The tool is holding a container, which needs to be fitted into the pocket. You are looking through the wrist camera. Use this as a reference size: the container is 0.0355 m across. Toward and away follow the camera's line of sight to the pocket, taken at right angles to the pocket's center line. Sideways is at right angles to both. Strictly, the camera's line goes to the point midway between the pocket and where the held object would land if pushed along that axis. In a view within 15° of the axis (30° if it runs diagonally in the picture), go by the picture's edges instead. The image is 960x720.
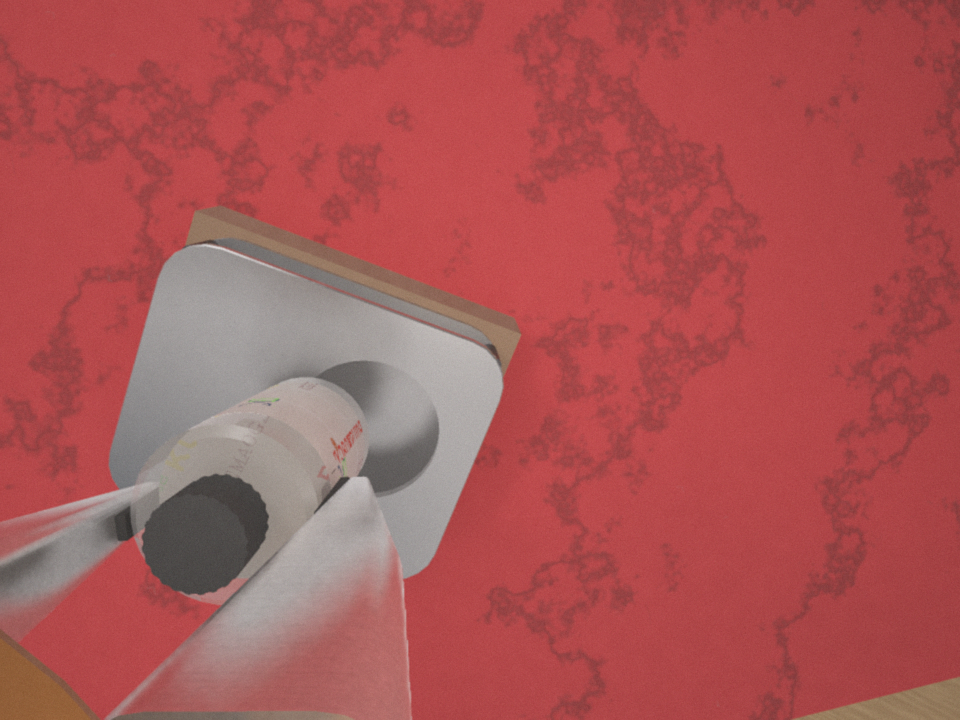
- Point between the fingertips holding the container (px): (258, 489)
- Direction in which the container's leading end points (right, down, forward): [-0.02, -0.11, 0.99]
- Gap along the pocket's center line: 4 mm
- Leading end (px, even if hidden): (308, 436)

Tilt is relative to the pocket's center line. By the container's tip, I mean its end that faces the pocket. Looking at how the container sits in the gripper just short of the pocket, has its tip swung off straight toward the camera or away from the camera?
Its tip has swung 7.3° away from the camera.

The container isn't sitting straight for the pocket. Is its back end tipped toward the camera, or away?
Toward
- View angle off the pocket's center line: 22.3°
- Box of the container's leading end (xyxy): [254, 383, 363, 489]
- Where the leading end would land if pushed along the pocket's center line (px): (311, 432)
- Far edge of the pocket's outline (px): (340, 493)
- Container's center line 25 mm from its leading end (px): (285, 459)

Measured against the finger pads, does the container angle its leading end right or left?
Left
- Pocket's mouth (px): (365, 431)
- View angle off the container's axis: 18.6°
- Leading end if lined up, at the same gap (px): (364, 436)

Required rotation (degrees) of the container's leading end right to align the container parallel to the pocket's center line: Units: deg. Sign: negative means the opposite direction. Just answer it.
-5.6

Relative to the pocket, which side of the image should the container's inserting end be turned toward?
Left
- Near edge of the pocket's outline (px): (392, 366)

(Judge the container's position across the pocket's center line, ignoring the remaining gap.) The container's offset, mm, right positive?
-15 mm
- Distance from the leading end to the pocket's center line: 16 mm
